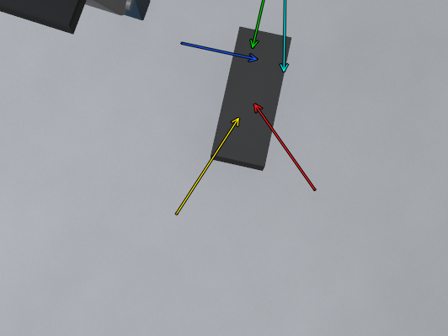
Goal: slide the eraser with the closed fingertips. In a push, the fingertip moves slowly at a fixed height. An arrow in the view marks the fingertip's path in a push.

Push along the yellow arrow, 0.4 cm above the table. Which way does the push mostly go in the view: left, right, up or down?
up

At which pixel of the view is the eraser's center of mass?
(251, 98)

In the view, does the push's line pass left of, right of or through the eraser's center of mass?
Through it

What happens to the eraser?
It slides along with almost no turn.
